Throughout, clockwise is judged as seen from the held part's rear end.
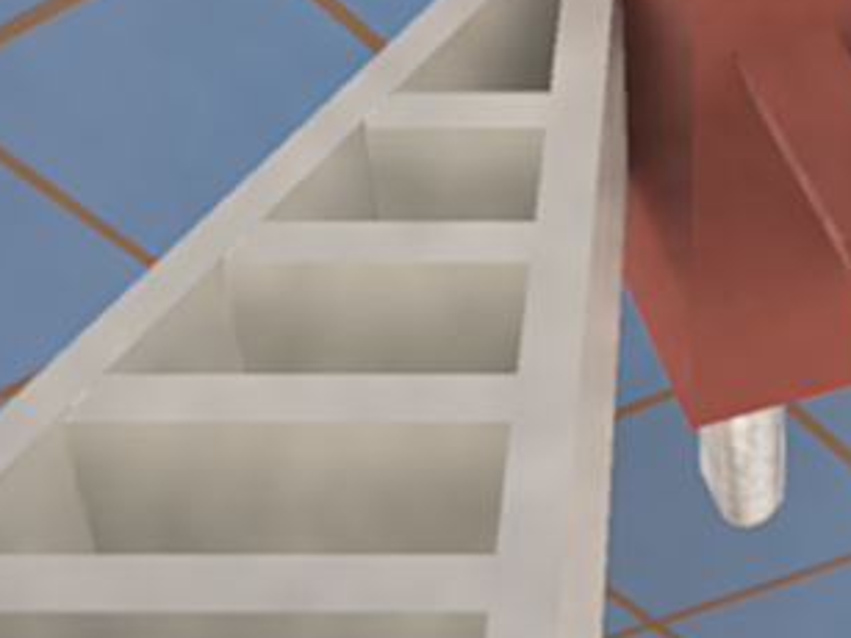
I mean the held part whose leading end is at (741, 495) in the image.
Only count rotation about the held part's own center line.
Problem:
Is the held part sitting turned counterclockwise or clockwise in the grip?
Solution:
counterclockwise

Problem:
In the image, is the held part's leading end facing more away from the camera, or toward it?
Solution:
away
